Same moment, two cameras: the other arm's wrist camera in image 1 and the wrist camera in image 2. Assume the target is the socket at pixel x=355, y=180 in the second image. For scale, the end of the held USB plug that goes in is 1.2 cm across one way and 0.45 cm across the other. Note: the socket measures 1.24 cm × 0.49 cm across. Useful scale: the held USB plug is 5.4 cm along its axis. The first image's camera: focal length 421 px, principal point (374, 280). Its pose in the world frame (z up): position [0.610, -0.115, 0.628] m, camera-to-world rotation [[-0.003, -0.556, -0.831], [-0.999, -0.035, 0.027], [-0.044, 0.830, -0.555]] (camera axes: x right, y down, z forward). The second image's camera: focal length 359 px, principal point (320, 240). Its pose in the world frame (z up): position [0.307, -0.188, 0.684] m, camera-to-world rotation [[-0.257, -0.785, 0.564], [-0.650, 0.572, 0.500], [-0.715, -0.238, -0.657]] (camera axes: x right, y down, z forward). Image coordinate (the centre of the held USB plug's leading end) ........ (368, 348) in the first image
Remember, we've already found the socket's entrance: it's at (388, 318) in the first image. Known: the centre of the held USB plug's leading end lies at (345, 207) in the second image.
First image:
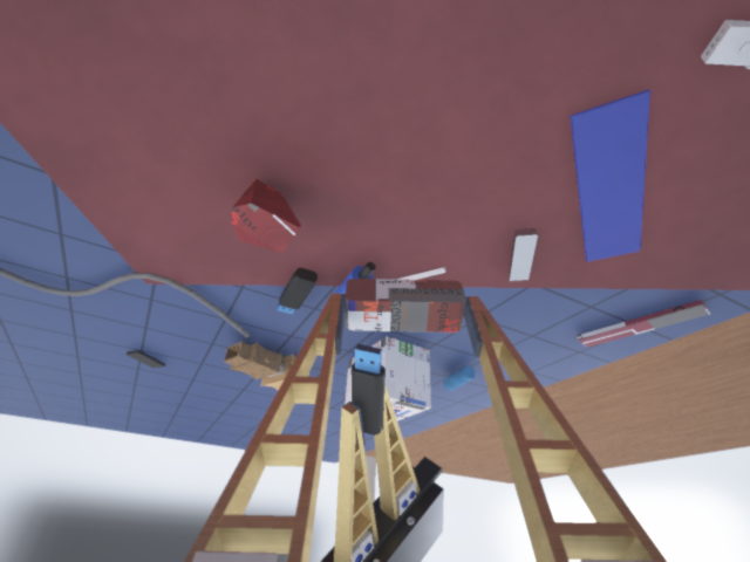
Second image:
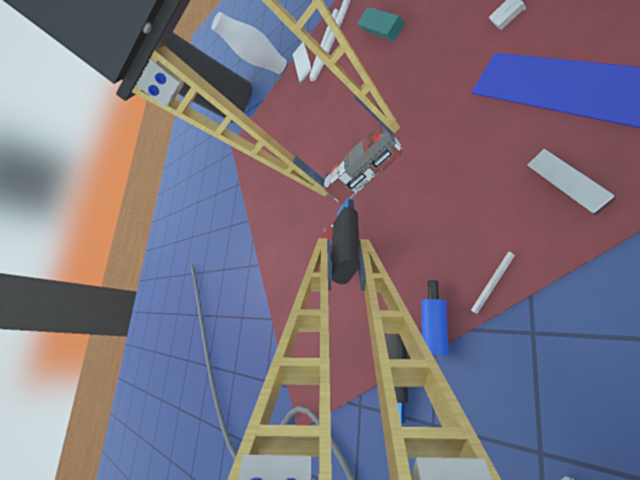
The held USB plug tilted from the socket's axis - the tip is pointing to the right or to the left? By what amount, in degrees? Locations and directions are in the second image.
0°
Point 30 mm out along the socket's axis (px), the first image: (386, 369)
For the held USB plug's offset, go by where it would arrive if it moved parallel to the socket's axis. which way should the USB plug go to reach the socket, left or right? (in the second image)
right
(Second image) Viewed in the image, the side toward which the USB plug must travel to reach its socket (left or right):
Right
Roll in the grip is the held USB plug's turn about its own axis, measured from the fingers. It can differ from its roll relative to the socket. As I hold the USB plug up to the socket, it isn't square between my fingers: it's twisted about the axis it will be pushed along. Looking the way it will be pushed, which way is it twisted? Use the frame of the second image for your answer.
Clockwise
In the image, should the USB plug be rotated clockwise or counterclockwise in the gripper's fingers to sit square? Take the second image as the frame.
counterclockwise
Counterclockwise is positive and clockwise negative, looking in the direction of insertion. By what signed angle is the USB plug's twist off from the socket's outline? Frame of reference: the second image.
+17°
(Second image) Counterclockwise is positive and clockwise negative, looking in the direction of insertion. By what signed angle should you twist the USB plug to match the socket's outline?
-17°
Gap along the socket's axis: 18.1 mm
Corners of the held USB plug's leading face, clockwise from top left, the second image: (347, 197), (354, 200), (344, 216), (337, 213)
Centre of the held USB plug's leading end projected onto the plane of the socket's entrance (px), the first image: (368, 317)
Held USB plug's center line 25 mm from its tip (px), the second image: (345, 233)
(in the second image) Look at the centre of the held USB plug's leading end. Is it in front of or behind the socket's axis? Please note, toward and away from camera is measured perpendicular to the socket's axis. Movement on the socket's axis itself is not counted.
Behind
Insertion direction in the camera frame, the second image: [0.07, -0.61, 0.79]
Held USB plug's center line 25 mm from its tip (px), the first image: (368, 387)
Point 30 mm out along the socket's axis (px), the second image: (356, 208)
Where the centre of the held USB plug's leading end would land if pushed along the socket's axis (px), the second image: (345, 190)
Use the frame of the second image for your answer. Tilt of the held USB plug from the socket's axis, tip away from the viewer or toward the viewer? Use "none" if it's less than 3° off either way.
none
